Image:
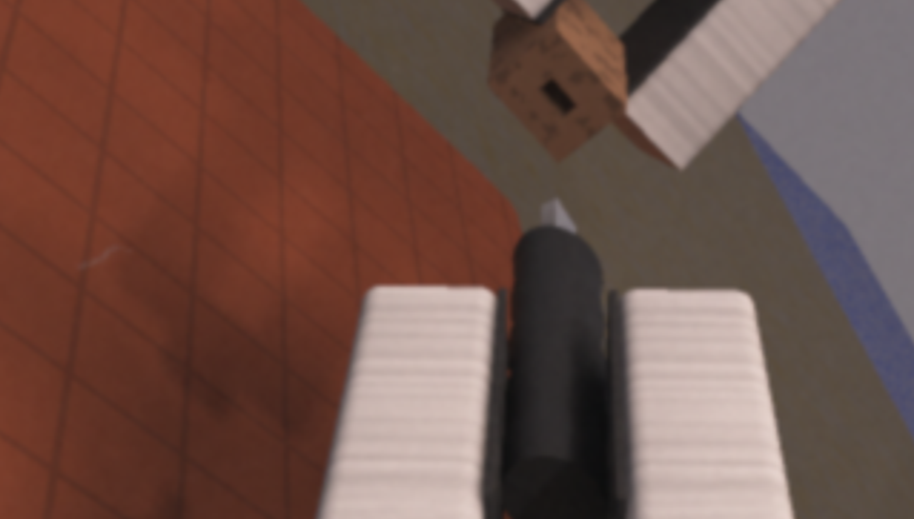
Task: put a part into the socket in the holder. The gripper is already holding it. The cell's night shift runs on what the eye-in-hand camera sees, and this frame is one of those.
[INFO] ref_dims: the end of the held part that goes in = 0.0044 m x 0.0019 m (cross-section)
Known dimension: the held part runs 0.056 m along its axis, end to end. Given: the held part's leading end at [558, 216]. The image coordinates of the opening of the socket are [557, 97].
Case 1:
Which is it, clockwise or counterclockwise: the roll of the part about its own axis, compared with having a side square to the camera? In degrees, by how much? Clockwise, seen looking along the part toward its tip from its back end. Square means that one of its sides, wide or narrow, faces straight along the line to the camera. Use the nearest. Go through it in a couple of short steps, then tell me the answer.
Across its tip, its midline runs from [551, 220] to [566, 212]
Square to the camera, that would run from [550, 216] to [567, 216]
So it's rolled about 31° counterclockwise
Final answer: Counterclockwise, 31 deg
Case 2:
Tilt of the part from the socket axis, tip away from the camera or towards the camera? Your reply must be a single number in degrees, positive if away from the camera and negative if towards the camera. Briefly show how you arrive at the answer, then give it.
Tip at [558, 216]
50 mm back along its center line: [555, 462]
If it were straight, that would be at [555, 462]
The difference has a component of 0.0 px away from the camera
At about 9.2 px/mm, that's 0.0 / 9.2 = 0.0 mm
Its back end leans asin(0.0 / 50) = 0° that way
Final answer: 0
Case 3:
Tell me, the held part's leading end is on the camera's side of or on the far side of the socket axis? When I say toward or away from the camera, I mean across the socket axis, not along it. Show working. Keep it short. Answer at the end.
Tip at [558, 216], socket at [557, 97]
Gap along the axis ≈ 27.1 mm
Pushed straight in, it lands at [560, 122]
Its miss has a component of 25.0 px away from the camera
Scale that way ≈ 7.31 px/mm
Offset = 25.0 / 7.31 = 3.4 mm
Final answer: Far side
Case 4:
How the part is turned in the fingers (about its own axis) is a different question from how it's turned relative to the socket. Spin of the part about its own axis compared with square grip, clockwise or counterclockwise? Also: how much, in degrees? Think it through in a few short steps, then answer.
Across its tip, its midline runs from [551, 220] to [566, 212]
Square in the fingers, that would run from [550, 216] to [567, 216]
So it's rolled about 31° counterclockwise
Final answer: Counterclockwise, 31 deg
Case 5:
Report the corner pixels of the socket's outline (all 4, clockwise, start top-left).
[537, 89], [552, 77], [577, 105], [562, 118]
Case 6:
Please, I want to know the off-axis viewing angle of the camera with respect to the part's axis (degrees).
26 deg
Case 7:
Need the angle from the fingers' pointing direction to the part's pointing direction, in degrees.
0 deg
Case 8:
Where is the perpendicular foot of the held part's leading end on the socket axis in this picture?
[555, 189]
